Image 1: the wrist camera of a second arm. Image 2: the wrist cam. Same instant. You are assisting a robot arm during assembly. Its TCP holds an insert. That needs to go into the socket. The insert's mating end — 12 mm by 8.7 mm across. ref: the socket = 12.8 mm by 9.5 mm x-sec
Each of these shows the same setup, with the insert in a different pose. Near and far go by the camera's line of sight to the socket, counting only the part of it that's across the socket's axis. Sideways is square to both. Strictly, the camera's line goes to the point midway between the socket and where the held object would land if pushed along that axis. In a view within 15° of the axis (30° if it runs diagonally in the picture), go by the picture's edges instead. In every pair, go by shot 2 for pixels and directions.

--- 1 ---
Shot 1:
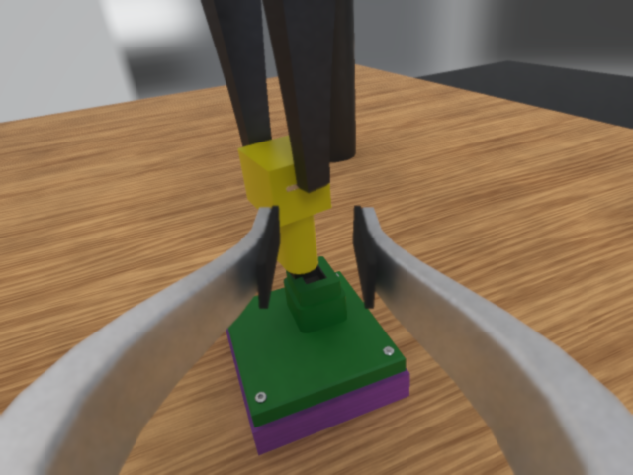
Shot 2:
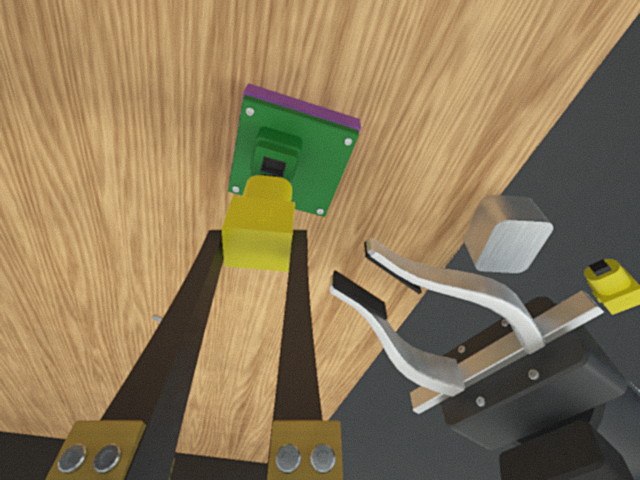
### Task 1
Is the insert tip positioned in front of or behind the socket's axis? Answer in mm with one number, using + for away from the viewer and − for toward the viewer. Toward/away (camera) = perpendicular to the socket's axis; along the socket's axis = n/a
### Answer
7.0
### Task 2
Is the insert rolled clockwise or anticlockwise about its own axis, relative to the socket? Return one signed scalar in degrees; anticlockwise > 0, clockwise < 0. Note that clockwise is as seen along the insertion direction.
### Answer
10
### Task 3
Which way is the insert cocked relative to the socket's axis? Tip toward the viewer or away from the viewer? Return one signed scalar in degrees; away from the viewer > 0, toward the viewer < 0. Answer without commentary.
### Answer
0
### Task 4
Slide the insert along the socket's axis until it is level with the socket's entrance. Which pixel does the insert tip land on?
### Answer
[271, 177]
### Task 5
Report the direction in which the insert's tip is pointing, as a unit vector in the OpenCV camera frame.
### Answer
[0.00, -0.65, 0.76]

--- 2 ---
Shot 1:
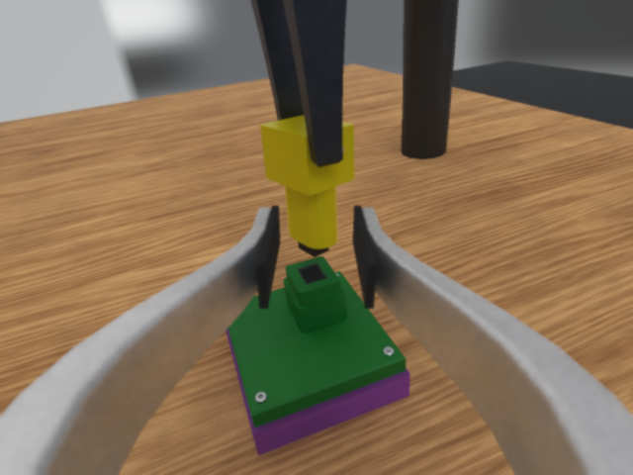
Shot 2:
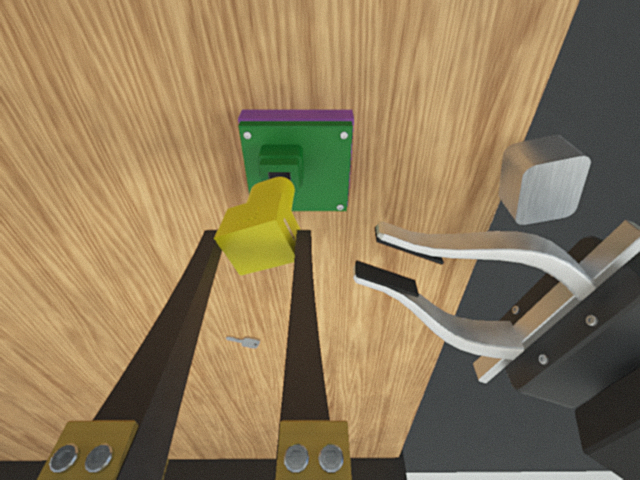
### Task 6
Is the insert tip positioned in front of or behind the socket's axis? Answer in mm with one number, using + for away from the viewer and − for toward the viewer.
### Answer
-2.3
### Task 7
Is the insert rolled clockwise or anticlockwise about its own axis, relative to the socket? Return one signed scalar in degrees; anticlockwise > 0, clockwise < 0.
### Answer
20
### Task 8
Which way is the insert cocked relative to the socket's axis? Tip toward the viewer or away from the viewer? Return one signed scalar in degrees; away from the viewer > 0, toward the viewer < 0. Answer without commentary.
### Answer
3
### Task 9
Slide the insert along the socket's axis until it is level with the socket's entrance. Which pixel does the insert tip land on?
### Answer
[276, 175]
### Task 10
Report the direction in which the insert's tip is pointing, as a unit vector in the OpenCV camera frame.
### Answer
[0.03, -0.60, 0.80]

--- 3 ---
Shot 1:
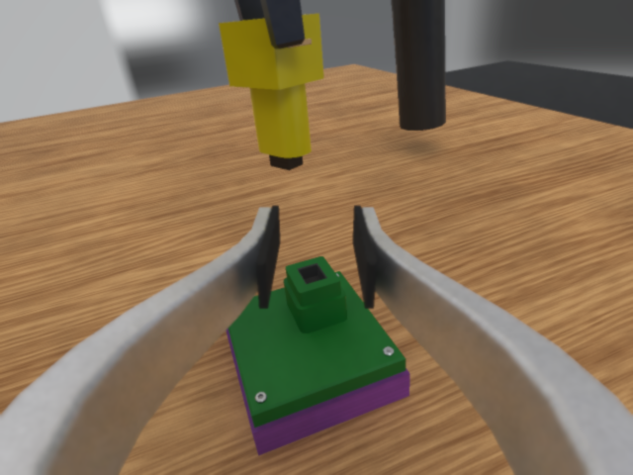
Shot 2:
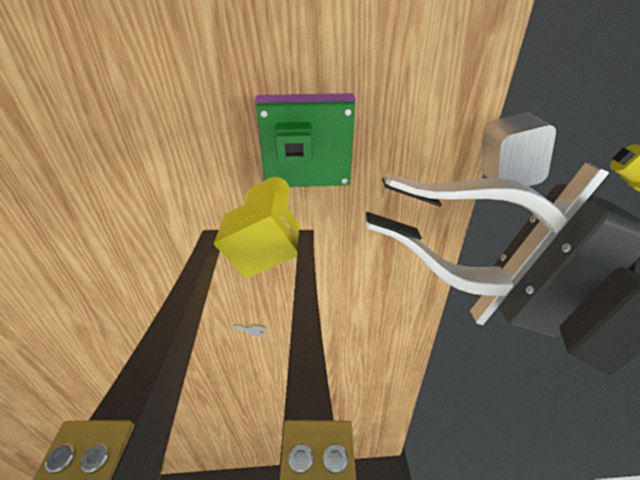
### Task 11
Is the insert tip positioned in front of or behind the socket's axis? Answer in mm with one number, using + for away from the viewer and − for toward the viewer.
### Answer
3.0
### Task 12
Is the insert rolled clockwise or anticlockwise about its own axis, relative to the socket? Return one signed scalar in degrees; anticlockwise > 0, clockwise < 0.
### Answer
28
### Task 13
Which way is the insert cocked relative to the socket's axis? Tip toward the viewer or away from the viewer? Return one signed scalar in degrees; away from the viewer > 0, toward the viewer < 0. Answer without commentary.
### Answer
1
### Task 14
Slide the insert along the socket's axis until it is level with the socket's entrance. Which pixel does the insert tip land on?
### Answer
[273, 152]
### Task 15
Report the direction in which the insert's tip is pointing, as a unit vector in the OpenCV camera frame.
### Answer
[-0.03, -0.58, 0.81]

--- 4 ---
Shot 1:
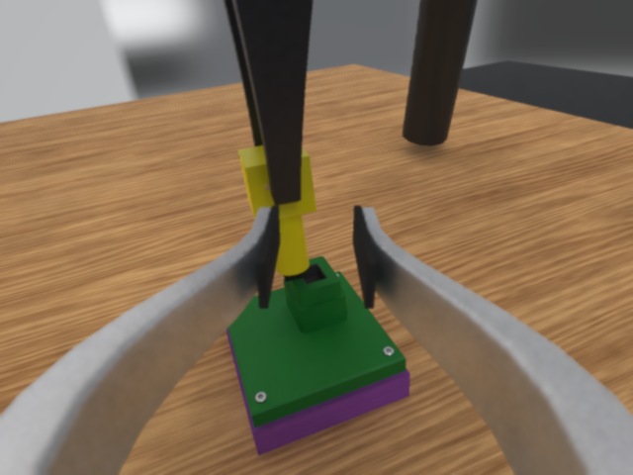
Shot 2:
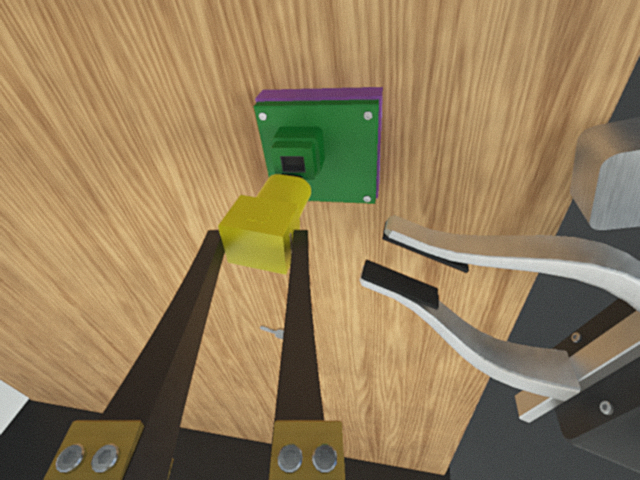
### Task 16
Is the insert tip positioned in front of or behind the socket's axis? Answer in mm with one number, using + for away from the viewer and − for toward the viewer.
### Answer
8.6
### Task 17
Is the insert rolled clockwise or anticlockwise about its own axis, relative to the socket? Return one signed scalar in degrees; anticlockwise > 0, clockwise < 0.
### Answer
-5
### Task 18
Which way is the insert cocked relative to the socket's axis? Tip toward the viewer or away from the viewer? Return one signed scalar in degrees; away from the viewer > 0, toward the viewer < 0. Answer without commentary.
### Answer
-2
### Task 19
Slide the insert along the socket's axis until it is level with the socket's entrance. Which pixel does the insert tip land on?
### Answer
[293, 178]
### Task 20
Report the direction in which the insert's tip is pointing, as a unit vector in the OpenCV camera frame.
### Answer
[0.26, -0.65, 0.72]

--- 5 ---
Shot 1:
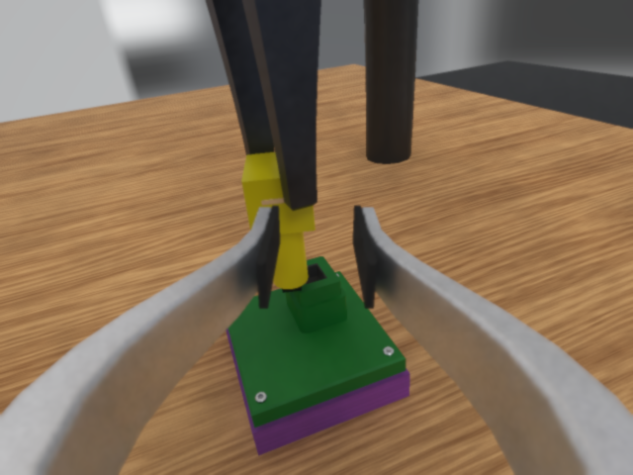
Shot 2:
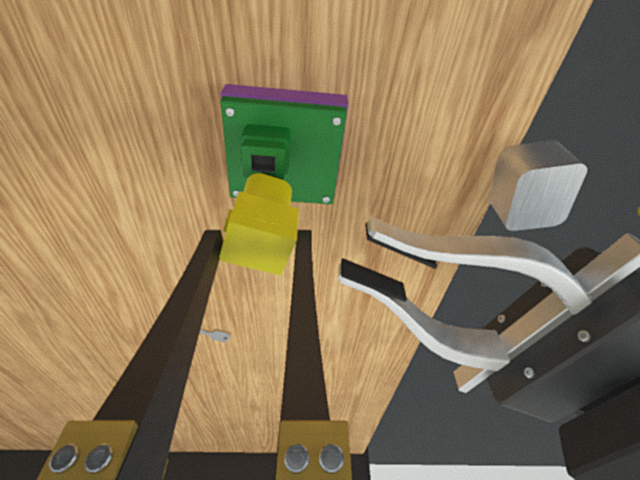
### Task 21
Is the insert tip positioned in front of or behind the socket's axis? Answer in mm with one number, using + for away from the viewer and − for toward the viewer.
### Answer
10.4
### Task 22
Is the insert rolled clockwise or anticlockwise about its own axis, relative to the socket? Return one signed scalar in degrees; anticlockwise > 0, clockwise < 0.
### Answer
-15
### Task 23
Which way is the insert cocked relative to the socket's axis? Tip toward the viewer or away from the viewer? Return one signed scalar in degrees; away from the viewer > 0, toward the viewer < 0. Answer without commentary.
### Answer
1
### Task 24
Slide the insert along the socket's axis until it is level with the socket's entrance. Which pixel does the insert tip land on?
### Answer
[270, 181]
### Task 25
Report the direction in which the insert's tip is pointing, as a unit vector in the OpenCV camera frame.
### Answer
[0.00, -0.65, 0.76]

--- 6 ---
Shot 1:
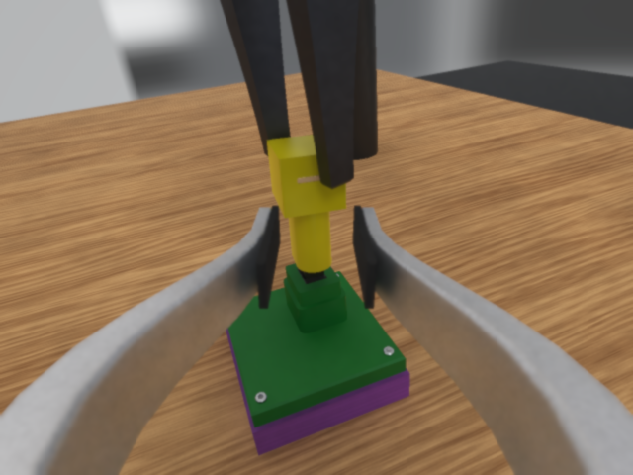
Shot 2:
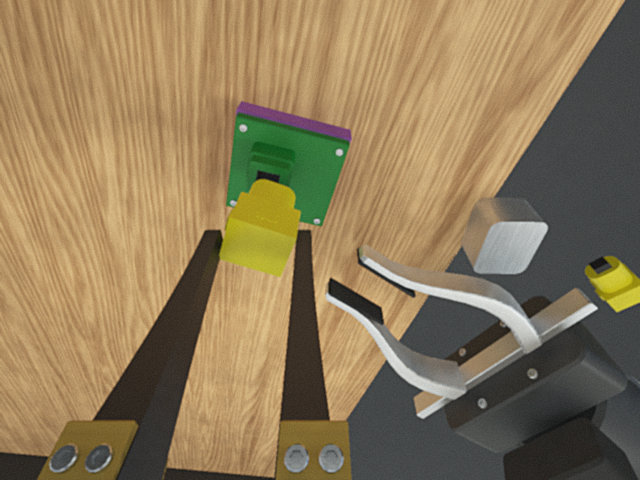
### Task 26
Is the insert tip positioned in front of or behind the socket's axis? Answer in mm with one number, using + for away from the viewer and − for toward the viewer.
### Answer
1.1
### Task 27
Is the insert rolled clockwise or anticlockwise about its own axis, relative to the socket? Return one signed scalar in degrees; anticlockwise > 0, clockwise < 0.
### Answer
-5
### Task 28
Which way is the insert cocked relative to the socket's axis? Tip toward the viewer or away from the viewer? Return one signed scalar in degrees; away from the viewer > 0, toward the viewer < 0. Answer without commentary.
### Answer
3
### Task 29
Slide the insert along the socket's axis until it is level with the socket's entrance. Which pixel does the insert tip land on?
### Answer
[276, 184]
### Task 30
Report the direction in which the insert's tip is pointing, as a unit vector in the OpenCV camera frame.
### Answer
[0.04, -0.56, 0.83]
